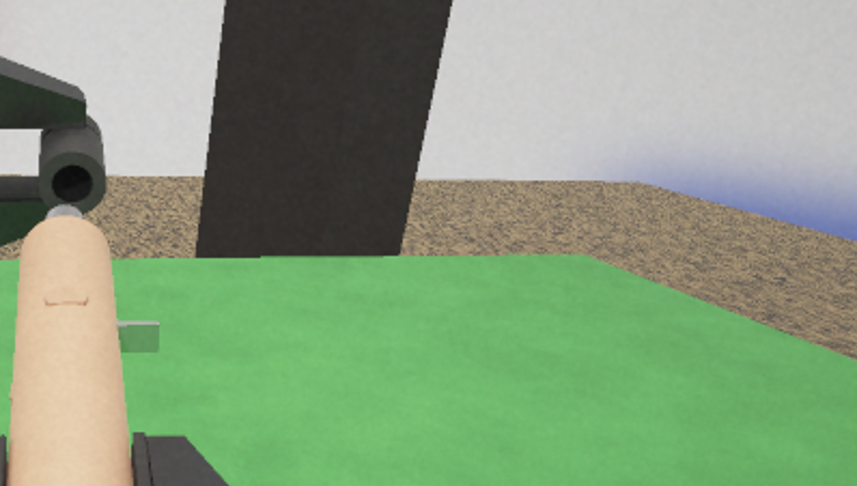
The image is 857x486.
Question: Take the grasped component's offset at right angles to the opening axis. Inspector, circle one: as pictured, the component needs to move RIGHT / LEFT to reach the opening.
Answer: Right
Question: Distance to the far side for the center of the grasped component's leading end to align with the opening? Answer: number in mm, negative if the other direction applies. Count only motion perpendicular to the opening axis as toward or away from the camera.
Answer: 3.9
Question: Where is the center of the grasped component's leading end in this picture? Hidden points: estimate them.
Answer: [64, 218]
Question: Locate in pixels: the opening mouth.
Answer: [72, 184]
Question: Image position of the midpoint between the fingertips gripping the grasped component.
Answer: [69, 459]
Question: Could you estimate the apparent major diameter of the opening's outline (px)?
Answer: 39
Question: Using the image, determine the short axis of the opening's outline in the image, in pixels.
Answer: 37
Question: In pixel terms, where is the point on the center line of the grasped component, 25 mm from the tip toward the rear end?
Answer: [66, 291]
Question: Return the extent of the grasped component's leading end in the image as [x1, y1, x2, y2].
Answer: [50, 205, 78, 231]
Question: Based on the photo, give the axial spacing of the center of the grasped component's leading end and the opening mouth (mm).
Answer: 23.0
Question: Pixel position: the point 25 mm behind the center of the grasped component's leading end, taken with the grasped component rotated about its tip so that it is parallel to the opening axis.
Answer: [65, 291]
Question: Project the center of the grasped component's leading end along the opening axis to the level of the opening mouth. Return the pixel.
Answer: [63, 165]
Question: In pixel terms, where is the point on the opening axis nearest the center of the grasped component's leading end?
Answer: [73, 239]
